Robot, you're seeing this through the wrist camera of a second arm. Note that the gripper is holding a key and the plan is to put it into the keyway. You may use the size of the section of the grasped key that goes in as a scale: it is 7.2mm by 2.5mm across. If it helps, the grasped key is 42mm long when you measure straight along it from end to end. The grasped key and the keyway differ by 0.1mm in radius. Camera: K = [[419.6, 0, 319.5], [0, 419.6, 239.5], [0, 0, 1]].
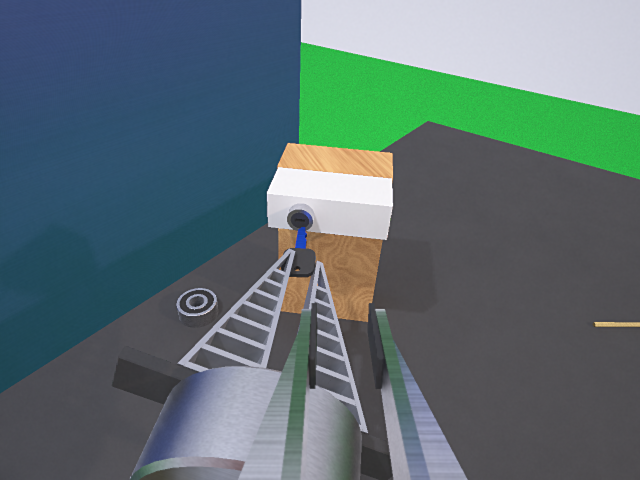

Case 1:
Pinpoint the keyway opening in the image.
(299, 220)

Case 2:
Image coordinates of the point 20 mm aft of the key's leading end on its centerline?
(300, 249)

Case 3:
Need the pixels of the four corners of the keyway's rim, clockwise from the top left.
(294, 218), (305, 219), (305, 222), (294, 221)

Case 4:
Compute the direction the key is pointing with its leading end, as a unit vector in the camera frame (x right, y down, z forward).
[0.08, -0.73, 0.68]

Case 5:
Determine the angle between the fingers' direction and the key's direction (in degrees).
11

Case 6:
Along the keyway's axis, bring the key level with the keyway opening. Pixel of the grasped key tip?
(304, 225)

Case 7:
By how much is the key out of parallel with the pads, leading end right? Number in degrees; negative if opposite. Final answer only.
-7

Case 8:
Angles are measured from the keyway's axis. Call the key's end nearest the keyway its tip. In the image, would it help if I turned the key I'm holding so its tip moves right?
Yes

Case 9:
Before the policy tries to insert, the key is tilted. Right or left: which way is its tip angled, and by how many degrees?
Left, 5 degrees

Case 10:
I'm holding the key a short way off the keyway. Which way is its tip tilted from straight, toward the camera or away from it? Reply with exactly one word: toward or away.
toward

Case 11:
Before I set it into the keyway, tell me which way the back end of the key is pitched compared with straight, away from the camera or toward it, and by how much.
Away from the camera by 10°

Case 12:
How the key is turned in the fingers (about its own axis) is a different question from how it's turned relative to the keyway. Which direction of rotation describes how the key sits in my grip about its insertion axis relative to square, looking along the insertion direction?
Counterclockwise

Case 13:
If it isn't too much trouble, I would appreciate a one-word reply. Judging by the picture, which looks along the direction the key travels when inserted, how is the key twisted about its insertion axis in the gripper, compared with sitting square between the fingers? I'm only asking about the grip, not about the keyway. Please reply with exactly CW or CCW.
CCW

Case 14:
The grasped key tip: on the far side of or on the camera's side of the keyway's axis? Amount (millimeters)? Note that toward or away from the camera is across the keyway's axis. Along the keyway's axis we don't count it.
3 mm to the far side

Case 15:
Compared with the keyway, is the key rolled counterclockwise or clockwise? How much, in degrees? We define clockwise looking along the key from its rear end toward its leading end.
Hard to tell from this view: probably between 16° clockwise and 12° counterclockwise. I'd look again from closer, or from another side.

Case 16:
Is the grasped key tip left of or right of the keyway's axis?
right

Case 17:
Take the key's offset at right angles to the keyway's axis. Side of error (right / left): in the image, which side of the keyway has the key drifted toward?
Right
